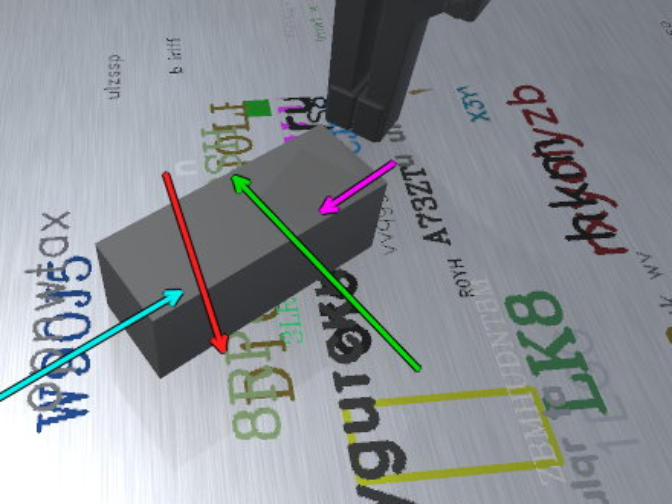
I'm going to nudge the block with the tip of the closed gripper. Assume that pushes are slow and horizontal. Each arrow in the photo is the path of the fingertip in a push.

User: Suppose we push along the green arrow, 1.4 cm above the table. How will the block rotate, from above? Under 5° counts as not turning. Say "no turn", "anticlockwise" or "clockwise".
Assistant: anticlockwise
